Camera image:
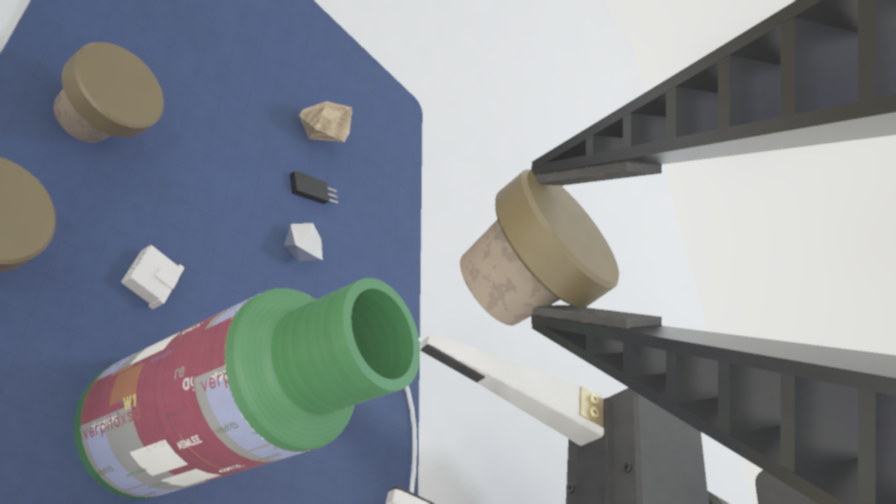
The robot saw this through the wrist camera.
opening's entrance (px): x=383, y=333
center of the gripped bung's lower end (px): x=490, y=288
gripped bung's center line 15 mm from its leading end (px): x=536, y=253
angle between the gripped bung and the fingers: 46°
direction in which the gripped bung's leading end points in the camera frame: [-0.70, 0.58, 0.42]
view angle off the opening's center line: 54°
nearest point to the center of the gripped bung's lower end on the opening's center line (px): x=487, y=292
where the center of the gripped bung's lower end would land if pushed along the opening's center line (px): x=387, y=328
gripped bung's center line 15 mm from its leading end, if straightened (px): x=543, y=267
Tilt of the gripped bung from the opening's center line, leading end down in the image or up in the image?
down
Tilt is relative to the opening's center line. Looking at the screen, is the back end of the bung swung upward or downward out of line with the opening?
upward
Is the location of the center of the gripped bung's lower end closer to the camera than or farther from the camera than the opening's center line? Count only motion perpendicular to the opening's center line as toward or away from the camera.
farther
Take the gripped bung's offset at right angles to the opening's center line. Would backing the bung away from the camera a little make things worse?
Yes
